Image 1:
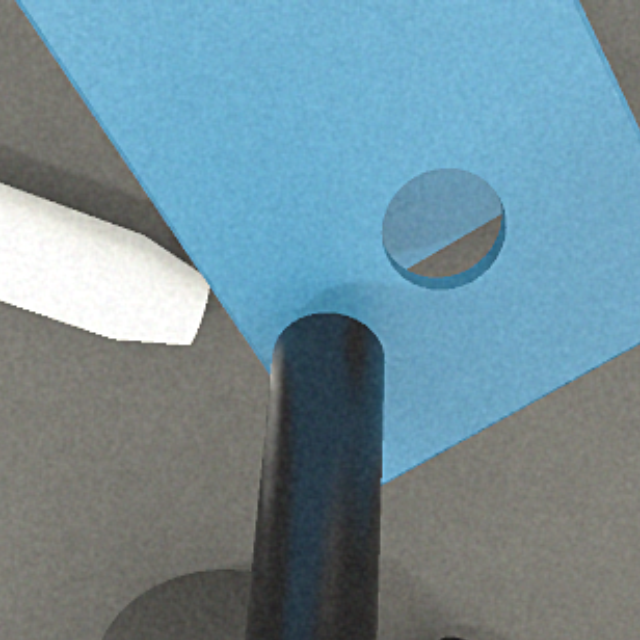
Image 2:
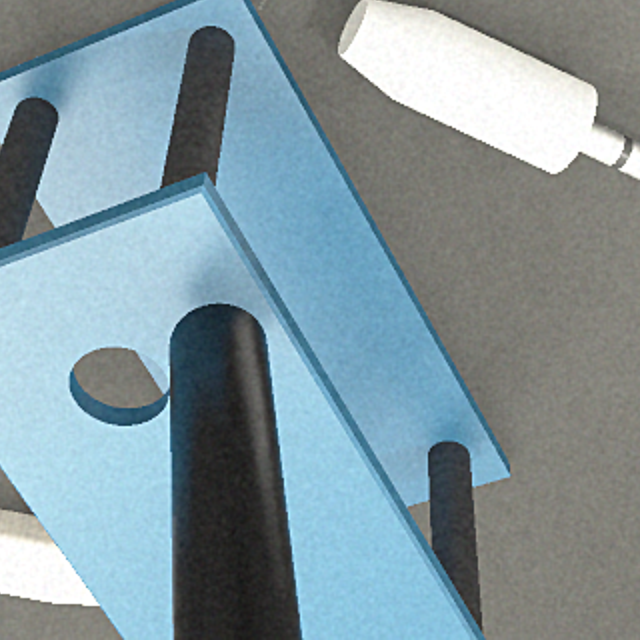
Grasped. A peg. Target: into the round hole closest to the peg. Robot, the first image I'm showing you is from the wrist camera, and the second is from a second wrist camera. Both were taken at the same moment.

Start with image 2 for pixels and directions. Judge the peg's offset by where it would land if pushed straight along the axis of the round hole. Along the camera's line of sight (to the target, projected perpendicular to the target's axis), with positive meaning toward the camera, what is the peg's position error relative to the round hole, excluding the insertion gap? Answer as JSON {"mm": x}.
{"mm": 9.3}
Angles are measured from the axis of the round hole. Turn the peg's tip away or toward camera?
toward
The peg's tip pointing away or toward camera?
away
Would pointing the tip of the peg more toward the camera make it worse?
No
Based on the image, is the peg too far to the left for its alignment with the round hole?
No
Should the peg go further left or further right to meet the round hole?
left
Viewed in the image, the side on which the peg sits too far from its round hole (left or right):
Right
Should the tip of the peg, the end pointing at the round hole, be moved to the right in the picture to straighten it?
Yes
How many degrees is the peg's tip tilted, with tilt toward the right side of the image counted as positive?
-5°
